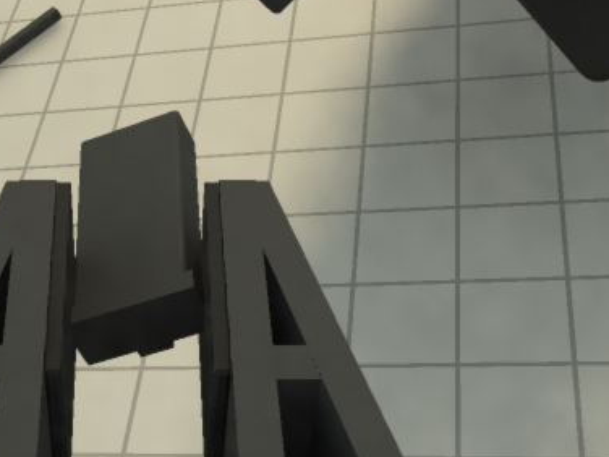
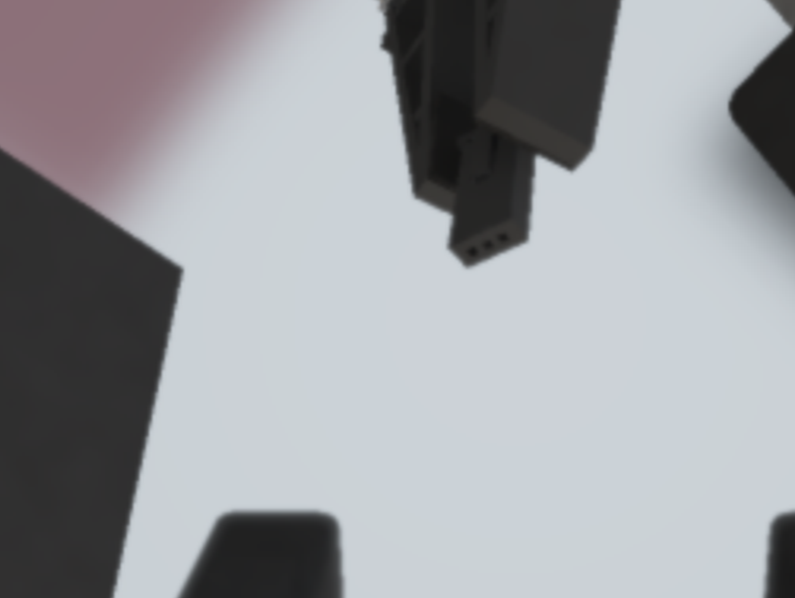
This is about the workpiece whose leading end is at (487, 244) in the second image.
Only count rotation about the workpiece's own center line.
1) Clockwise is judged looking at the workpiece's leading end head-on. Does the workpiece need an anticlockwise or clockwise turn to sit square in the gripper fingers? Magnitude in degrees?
Anticlockwise, 23°
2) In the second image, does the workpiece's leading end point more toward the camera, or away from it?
Toward
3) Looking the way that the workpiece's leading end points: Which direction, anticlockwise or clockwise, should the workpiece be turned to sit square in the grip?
Clockwise
